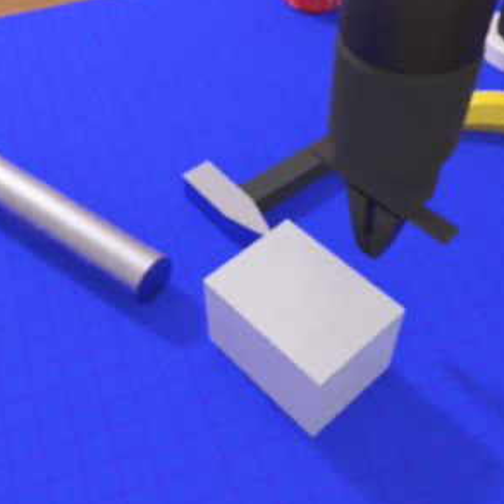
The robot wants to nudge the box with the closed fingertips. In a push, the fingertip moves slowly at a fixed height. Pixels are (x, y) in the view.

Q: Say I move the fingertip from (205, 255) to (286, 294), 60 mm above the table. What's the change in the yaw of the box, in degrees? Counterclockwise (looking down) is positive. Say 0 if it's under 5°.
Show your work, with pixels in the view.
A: In the view, it goes mostly right.
The center of mass is at (299, 325). Projected to the push's height, it's at (301, 300).
The push's line passes through the center of mass.
Pushing right, through the center of mass, slides it with almost no turn.
Answer: 0
